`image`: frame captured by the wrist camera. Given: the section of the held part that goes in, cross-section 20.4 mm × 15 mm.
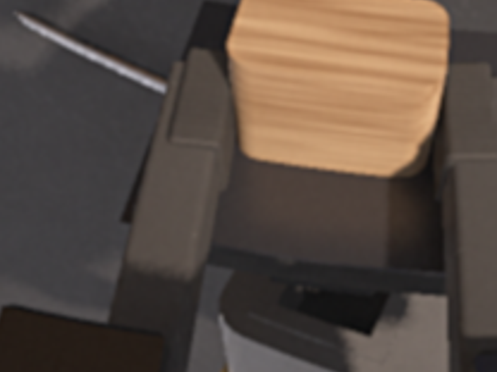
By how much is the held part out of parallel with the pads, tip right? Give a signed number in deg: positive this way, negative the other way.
0
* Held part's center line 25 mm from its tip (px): [330, 201]
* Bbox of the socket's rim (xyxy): [276, 248, 396, 338]
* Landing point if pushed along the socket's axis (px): [324, 279]
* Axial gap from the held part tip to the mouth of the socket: 1.00 cm
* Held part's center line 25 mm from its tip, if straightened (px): [332, 196]
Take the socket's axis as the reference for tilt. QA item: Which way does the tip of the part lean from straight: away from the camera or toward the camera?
The tip leans 3° away from the camera.
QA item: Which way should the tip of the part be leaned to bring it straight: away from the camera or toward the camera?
The tip should be leaned 3° toward the camera.
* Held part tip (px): [326, 259]
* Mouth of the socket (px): [337, 292]
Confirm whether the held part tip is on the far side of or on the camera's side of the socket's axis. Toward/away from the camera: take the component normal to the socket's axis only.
Far side
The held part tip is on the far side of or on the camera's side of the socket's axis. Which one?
Far side
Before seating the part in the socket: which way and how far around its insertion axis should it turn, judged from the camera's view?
clockwise 14°
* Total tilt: 3 degrees
